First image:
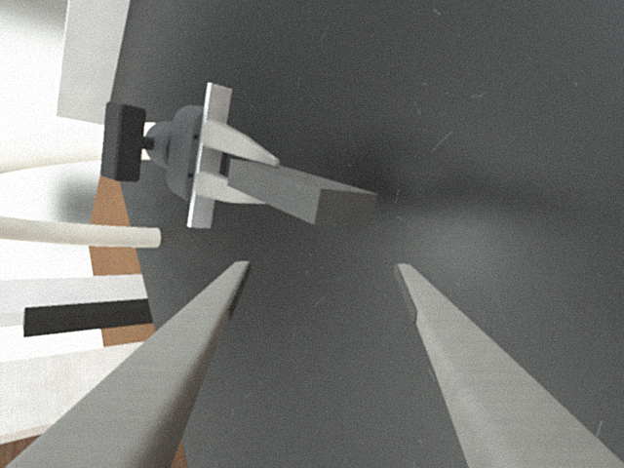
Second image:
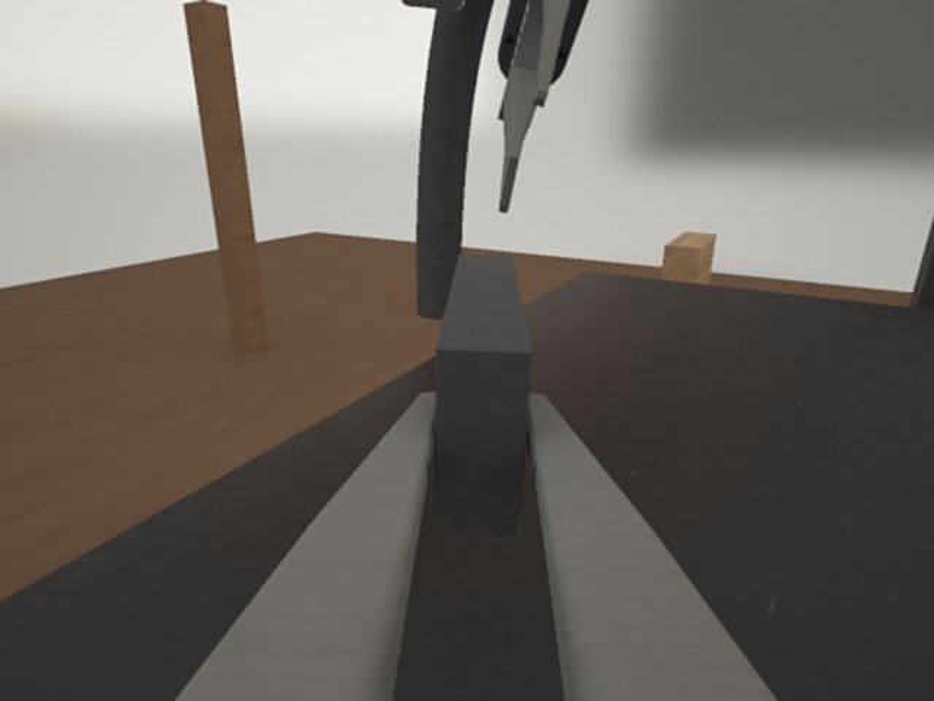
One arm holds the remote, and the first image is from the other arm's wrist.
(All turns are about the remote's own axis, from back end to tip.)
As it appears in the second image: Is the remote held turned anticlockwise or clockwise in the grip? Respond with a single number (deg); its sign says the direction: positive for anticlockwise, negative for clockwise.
-2
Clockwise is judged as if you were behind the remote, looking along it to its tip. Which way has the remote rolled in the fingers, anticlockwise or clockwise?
Clockwise
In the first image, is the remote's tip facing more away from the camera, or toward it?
Toward
